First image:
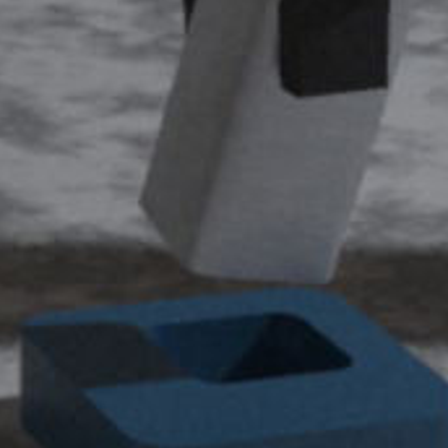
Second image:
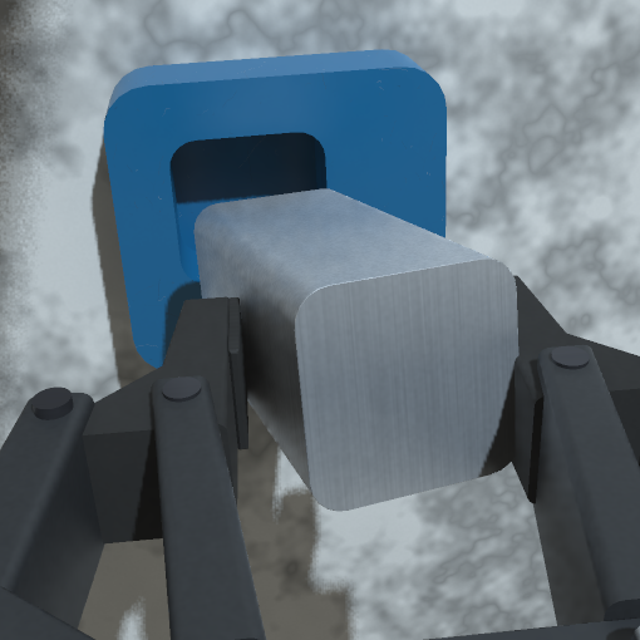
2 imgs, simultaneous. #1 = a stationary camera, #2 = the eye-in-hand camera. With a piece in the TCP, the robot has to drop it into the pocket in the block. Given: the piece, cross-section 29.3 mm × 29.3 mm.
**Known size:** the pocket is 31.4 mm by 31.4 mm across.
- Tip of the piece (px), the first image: (234, 239)
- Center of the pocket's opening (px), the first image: (249, 347)
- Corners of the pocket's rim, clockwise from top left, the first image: (135, 327), (293, 309), (364, 367), (201, 386)
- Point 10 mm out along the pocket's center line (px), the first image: (251, 295)
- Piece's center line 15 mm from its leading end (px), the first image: (257, 165)
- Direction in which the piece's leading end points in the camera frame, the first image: [-0.33, 0.85, 0.41]
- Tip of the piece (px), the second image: (277, 273)
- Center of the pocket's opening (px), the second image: (252, 210)
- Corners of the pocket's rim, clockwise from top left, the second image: (166, 142), (324, 129), (330, 271), (183, 286)
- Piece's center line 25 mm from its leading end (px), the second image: (319, 307)
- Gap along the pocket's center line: 22.0 mm
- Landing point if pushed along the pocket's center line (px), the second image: (267, 230)
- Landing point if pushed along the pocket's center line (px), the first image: (230, 355)
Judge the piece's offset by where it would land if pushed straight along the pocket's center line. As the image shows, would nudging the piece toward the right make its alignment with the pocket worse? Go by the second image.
Yes
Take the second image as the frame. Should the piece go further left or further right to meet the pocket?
left
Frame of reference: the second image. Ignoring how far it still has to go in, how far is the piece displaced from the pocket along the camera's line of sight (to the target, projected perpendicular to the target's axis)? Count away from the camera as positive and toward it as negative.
+5.1 mm
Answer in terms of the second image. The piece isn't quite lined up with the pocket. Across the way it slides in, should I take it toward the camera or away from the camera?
toward
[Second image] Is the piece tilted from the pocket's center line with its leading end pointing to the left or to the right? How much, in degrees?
12° left
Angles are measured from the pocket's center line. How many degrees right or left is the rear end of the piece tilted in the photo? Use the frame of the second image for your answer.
12° right.
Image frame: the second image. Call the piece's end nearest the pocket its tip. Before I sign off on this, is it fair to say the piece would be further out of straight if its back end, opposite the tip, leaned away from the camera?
No
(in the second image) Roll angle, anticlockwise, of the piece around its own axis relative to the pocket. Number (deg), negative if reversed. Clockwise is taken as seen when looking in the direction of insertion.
0
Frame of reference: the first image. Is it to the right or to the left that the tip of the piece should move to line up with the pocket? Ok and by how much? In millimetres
3.2 mm right
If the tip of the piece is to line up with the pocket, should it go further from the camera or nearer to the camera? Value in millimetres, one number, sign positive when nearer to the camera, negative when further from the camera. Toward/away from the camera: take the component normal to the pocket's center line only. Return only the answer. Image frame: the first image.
-4.4
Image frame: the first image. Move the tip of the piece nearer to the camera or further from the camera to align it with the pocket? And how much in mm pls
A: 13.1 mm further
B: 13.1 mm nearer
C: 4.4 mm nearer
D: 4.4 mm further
D
